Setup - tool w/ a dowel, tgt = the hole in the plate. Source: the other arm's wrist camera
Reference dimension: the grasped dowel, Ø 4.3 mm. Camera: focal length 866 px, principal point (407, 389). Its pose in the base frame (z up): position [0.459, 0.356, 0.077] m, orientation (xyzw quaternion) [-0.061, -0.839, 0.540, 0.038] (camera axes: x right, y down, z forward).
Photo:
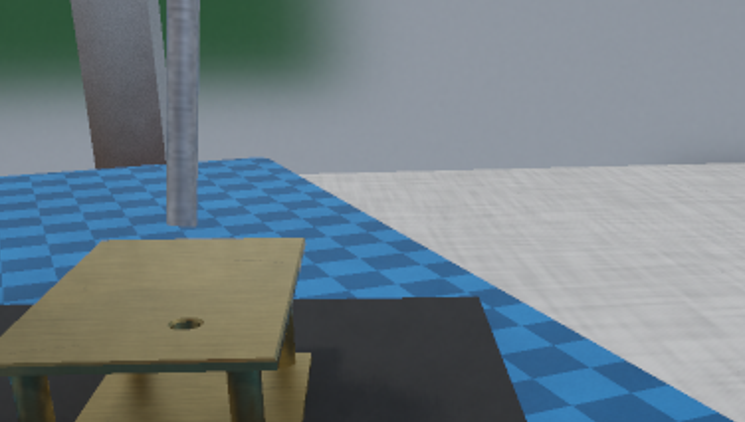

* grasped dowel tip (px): (181, 225)
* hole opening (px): (185, 323)
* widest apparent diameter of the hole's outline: 31 px
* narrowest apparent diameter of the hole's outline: 10 px
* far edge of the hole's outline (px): (185, 318)
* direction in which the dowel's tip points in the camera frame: [-0.07, 0.96, 0.25]
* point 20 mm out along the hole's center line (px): (170, 192)
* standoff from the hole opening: 15.4 mm
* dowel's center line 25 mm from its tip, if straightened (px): (160, 38)
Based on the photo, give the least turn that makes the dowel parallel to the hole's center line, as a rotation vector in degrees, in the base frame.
[-9, 6, 0]
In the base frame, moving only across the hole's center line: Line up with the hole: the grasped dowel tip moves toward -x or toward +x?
+x
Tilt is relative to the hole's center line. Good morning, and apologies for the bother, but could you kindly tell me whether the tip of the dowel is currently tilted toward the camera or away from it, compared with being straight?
Toward
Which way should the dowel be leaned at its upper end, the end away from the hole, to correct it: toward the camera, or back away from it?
Toward the camera
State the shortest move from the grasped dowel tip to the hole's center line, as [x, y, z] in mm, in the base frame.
[1.1, -0.9, 0.0]
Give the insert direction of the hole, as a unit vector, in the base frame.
[0.00, 0.00, -1.00]
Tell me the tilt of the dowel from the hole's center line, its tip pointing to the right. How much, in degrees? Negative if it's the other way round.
-7
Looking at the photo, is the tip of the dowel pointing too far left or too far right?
It's pointing too far left.
